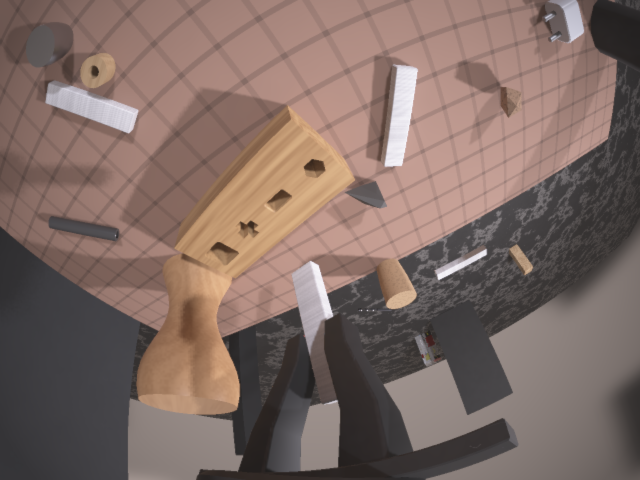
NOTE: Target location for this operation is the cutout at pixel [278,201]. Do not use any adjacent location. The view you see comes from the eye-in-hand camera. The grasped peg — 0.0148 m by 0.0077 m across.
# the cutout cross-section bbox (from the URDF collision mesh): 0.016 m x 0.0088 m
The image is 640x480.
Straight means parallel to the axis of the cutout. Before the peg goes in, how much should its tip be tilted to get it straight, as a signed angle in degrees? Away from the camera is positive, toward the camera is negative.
+4°
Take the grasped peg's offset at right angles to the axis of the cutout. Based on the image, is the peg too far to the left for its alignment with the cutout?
No
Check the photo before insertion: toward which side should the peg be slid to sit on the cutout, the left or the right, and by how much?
The left, 9.9 mm
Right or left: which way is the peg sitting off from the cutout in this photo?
right
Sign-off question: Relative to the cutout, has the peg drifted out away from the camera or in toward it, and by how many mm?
Out away from the camera, 16.6 mm
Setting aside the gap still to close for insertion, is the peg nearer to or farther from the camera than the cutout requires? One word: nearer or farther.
farther
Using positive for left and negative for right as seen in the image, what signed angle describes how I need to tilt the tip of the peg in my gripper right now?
-3°
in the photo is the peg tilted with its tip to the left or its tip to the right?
left
